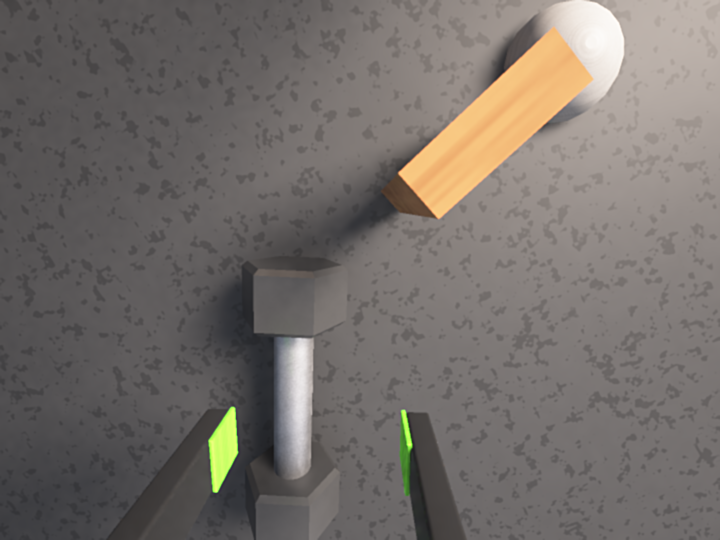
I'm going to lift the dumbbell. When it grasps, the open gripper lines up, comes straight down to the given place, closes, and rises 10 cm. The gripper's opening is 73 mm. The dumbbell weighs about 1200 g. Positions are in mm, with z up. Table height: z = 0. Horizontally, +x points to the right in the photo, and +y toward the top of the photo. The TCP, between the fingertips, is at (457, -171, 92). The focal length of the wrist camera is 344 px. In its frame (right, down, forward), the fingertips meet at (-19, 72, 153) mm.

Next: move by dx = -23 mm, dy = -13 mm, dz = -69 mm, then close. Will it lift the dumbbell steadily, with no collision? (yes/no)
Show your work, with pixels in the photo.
Open fingertips: (240, 380) and (352, 381)
Their height above the table: 24 mm
Way in: clear.
The fingers overlap it by 16 mm from their tips.
Width at the pads: 24 mm
Once gripped, the pads press on it head-on.
Weight: about 1200 g
Center of mass: (293, 397), 9 mm horizontally from the middle of where it's gripped
The pads can hold that.
Answer: yes
